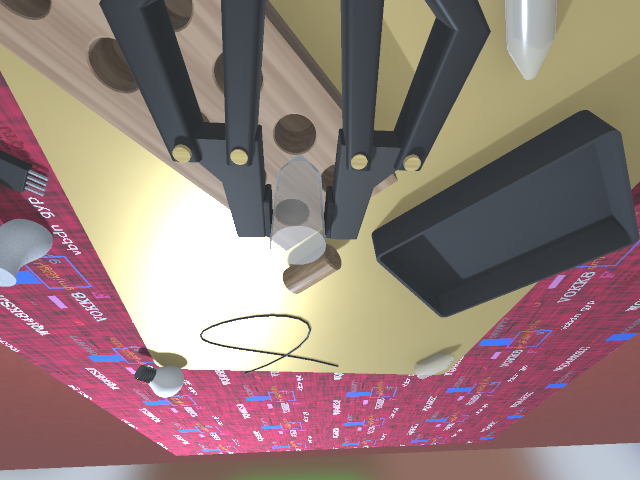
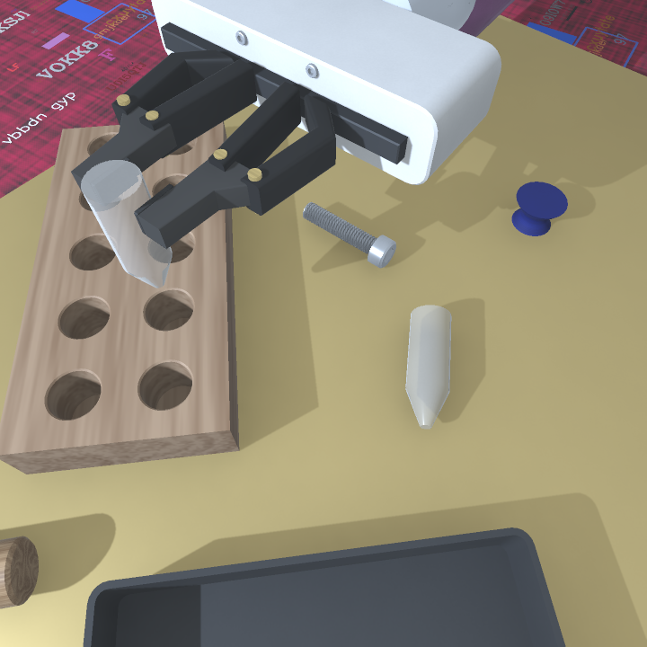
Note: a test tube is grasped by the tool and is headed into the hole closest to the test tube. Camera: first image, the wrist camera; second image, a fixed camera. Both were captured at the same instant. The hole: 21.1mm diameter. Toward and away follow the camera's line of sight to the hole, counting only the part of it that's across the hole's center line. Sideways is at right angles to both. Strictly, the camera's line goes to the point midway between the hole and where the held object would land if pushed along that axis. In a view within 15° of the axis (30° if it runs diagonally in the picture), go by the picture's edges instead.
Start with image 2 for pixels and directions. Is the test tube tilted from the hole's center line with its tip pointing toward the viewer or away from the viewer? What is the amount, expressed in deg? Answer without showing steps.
0°
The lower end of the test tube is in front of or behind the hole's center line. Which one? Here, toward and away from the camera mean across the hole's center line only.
in front
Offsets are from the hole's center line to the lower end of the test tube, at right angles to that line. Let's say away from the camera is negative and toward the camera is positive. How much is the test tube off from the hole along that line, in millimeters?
+2.4 mm
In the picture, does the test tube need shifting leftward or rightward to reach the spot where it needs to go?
It needs shifting leftward.
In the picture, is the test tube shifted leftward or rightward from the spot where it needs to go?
It's shifted rightward.
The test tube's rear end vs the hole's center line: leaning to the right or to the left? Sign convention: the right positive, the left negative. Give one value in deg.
0
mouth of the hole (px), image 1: (295, 135)
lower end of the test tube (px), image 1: (299, 159)
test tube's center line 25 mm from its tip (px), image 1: (298, 192)
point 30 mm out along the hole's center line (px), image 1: (293, 167)
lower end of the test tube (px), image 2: (158, 283)
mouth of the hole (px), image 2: (169, 308)
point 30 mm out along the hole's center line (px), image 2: (149, 267)
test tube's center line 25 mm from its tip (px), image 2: (140, 243)
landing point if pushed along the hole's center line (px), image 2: (172, 312)
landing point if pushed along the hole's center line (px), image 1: (300, 136)
